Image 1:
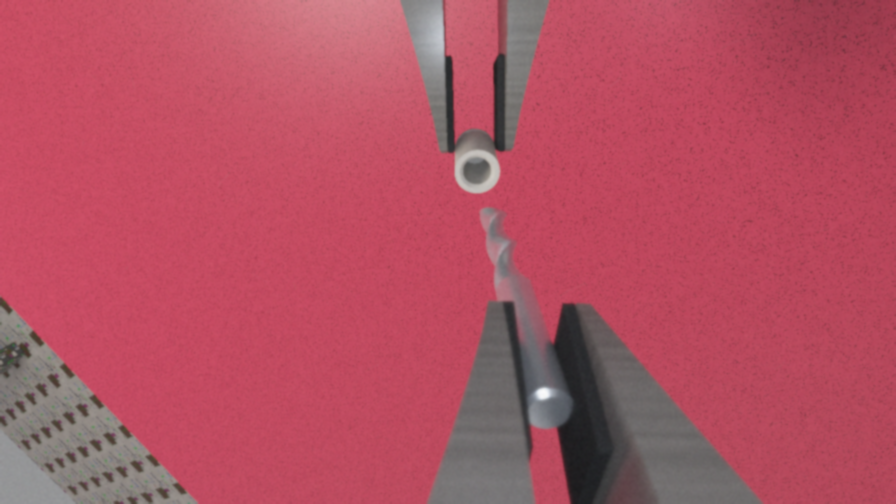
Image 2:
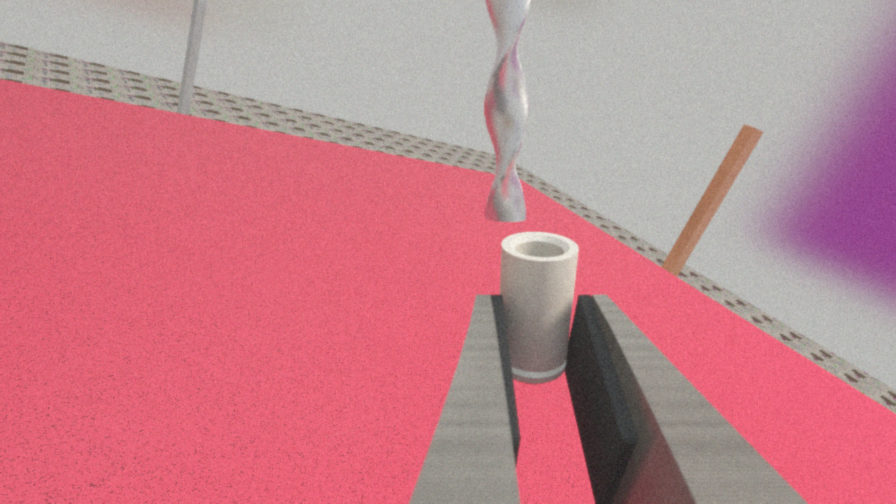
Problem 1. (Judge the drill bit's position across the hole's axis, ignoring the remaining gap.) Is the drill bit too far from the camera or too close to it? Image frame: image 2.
Too far from the camera, by 11.6 mm.
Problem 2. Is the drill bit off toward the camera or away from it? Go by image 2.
away
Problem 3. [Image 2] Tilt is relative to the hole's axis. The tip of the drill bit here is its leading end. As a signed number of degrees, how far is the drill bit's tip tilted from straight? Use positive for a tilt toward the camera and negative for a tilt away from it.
-3°
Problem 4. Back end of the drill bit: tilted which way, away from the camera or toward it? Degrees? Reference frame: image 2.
Toward the camera, 3°
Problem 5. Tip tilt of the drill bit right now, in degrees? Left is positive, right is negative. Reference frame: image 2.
-2°
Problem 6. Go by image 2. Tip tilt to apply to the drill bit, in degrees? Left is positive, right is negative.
+2°
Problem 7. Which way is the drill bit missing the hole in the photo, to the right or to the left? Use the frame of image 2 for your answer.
It's missing it to the left.
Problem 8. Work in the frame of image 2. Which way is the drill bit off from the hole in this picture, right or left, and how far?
Left, 6.2 mm
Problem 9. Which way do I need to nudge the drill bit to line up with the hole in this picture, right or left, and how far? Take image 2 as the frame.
Right, 6.2 mm
